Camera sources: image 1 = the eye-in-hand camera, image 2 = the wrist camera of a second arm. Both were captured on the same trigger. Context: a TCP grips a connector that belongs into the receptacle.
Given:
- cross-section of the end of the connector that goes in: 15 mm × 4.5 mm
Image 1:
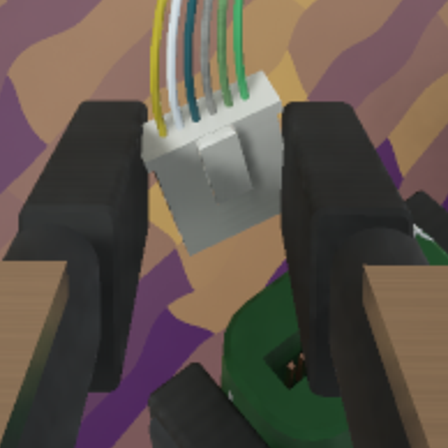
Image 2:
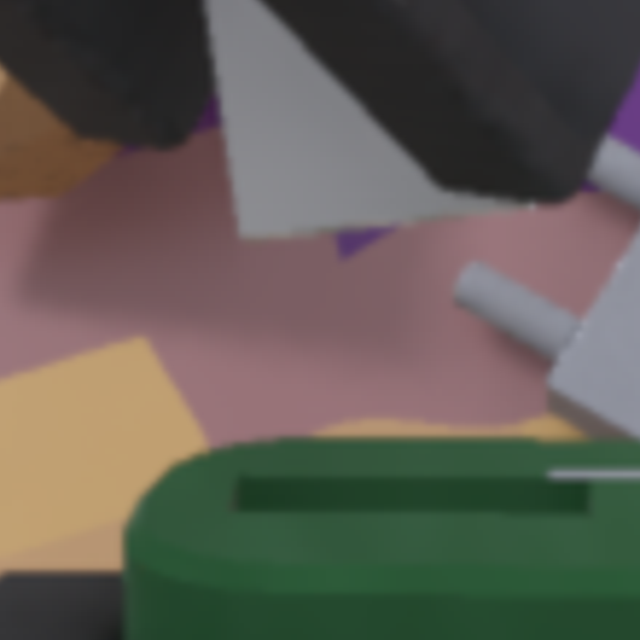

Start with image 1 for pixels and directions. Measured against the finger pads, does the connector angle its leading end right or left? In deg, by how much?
Right, 11°

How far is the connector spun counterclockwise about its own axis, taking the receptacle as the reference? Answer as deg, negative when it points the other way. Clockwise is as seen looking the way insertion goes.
-15

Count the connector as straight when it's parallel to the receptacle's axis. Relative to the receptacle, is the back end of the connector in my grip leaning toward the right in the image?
No

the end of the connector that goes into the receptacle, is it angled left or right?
right

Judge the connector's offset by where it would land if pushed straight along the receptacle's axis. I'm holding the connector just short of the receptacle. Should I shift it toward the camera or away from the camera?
I should shift it toward the camera.

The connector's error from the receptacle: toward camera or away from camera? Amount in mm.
Away from camera, 10 mm.

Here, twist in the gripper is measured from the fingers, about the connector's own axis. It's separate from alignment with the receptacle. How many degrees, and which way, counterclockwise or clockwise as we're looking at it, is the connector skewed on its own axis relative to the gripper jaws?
23 degrees counterclockwise
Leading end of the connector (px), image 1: (237, 217)
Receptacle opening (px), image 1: (322, 336)
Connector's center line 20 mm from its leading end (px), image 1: (207, 126)
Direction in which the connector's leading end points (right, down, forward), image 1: [0.21, 0.67, 0.71]
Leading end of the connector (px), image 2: (400, 221)
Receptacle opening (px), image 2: (411, 494)
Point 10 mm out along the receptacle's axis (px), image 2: (411, 269)
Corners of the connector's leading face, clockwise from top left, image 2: (241, 243), (274, 234), (561, 200), (536, 208)
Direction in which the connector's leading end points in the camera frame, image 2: [0.13, 0.99, 0.09]
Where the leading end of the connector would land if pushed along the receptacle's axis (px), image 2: (401, 396)
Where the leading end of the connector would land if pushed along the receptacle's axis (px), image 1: (235, 251)

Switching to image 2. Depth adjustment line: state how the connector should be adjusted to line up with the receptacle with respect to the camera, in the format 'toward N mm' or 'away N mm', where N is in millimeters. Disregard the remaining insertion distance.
toward 16 mm
